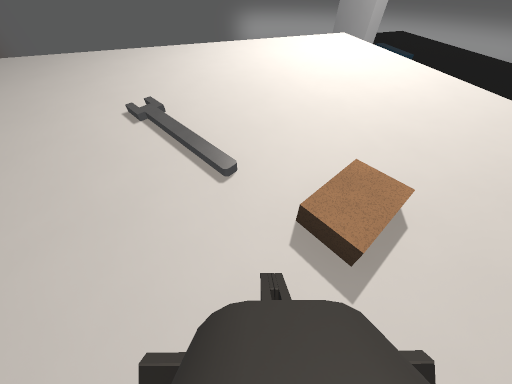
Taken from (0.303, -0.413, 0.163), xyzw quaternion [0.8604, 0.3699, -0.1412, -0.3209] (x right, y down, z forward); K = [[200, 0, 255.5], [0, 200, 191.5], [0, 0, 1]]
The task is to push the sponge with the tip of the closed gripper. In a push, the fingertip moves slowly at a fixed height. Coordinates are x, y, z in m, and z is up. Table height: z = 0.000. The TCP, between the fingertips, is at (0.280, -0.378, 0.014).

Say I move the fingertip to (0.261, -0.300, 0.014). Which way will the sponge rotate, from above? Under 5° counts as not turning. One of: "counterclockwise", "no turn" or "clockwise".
clockwise
